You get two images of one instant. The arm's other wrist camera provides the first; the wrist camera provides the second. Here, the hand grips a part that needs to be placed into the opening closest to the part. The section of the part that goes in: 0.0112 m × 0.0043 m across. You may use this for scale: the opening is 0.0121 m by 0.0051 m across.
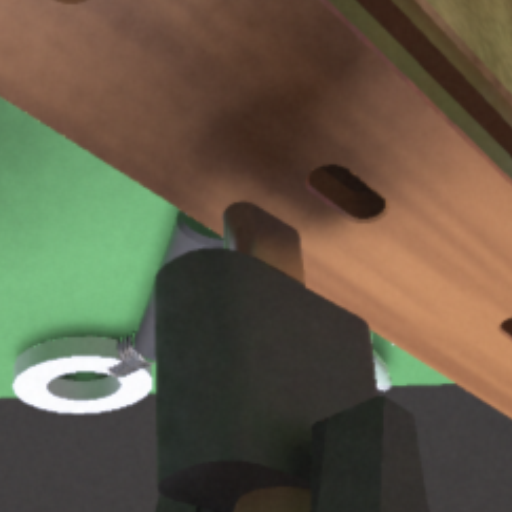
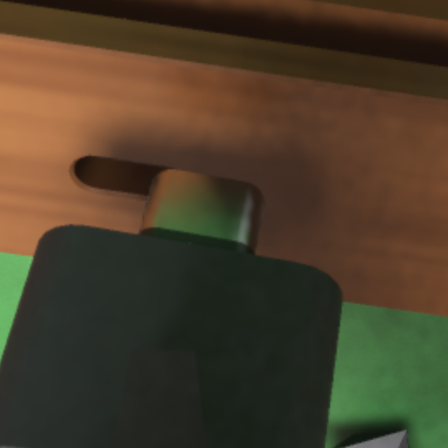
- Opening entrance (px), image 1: (348, 195)
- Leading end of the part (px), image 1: (262, 224)
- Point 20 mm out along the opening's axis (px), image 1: (361, 335)
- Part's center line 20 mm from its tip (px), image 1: (274, 376)
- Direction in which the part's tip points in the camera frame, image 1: [-0.09, -0.88, 0.46]
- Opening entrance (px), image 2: (129, 180)
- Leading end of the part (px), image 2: (208, 189)
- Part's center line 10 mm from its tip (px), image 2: (191, 269)
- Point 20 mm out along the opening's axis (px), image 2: (98, 335)
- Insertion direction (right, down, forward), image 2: [0.11, -0.82, 0.56]
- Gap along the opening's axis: 0.0056 m
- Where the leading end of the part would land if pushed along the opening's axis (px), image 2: (215, 147)
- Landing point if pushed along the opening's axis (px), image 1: (261, 186)

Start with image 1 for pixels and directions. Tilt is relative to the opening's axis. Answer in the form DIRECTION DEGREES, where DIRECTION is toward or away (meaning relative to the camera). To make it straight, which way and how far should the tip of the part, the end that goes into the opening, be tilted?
away 2.1

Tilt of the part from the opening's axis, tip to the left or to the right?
Left

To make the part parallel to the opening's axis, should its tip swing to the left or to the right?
Right

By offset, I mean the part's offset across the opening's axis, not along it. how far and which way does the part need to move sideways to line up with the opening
10.4 mm right

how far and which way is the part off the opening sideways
10.4 mm left

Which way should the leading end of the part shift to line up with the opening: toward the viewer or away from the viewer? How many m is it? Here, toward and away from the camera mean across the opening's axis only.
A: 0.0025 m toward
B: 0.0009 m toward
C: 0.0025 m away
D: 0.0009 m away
C

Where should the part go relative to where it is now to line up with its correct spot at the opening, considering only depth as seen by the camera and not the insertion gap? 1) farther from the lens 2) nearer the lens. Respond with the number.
1

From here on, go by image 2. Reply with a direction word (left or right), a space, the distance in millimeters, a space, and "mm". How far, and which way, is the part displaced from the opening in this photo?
right 8.0 mm

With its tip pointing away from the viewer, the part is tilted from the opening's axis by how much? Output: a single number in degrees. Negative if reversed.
-0.5

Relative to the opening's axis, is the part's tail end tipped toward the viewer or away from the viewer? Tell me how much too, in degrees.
0.5° away
